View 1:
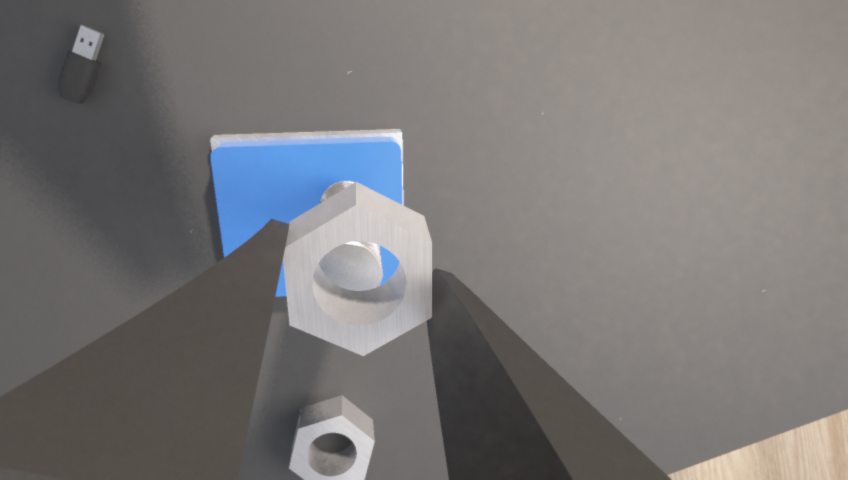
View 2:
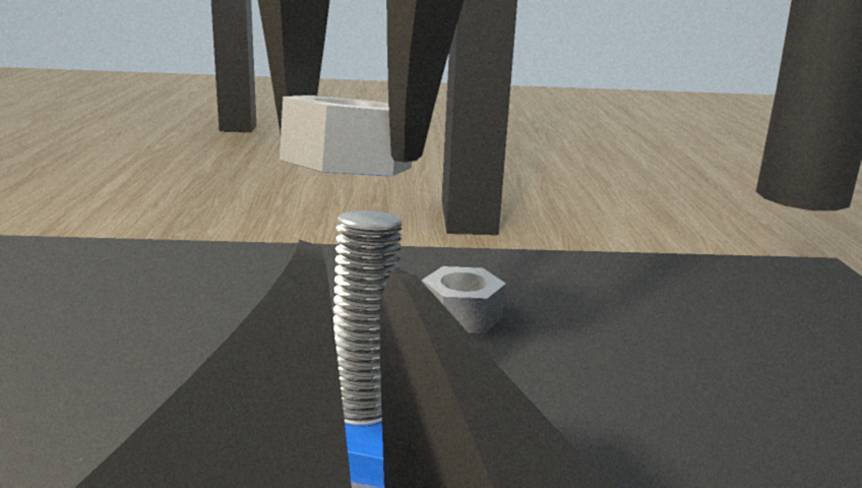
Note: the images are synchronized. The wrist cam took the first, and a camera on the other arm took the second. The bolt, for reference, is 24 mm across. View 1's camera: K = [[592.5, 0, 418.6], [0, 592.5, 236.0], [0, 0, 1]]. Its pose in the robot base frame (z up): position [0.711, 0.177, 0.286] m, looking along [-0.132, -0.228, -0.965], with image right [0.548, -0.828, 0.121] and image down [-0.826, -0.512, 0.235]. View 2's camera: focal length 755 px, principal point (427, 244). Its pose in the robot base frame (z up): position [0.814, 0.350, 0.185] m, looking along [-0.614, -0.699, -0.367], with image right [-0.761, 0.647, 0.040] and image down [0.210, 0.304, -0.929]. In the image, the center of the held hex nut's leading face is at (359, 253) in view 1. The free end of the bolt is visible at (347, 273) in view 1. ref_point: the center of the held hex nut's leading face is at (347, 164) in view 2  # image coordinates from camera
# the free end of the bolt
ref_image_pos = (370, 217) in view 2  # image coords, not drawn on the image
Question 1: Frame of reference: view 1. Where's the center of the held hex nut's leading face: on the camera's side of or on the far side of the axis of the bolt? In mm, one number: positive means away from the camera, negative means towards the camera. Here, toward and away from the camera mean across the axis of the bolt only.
-15.6
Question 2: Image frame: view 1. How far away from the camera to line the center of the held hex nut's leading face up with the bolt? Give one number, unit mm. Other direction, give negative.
15.6
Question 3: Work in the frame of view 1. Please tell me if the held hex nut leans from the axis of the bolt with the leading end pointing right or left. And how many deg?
Right, 1.6°
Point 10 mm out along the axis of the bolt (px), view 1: (348, 286)
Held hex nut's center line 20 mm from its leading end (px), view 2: (351, 104)
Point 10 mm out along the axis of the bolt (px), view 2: (371, 189)
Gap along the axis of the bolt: 20.6 mm
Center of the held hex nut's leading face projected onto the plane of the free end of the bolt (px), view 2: (344, 224)
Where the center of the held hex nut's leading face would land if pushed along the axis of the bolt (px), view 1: (357, 229)
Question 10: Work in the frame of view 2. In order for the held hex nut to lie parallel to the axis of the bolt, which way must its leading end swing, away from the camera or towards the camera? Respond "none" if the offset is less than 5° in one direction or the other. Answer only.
none
